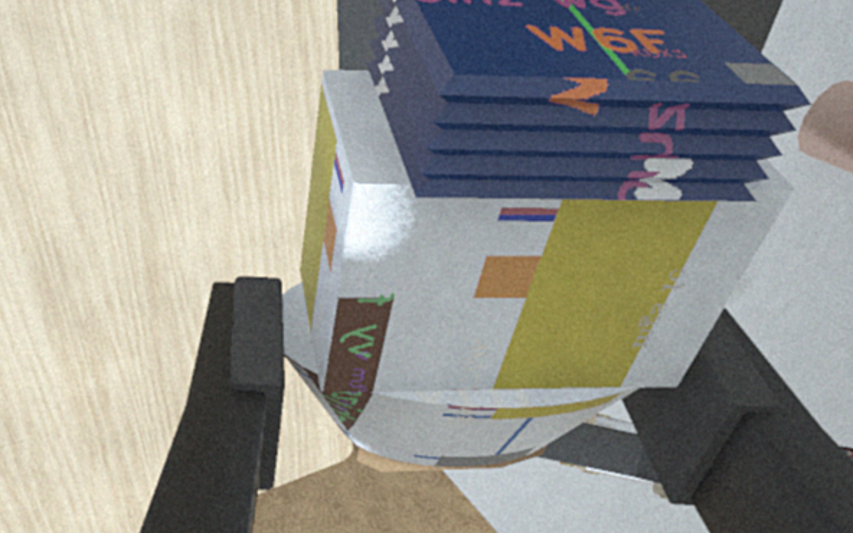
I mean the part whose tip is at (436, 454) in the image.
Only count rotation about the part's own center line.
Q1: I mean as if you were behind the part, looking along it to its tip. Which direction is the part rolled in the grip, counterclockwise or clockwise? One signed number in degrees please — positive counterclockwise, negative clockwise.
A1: 4.6
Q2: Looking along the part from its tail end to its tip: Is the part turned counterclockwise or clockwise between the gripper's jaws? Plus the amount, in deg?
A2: 4.6° counterclockwise
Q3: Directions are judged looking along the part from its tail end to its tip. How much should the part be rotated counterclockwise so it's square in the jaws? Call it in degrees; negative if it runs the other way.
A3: -4.6
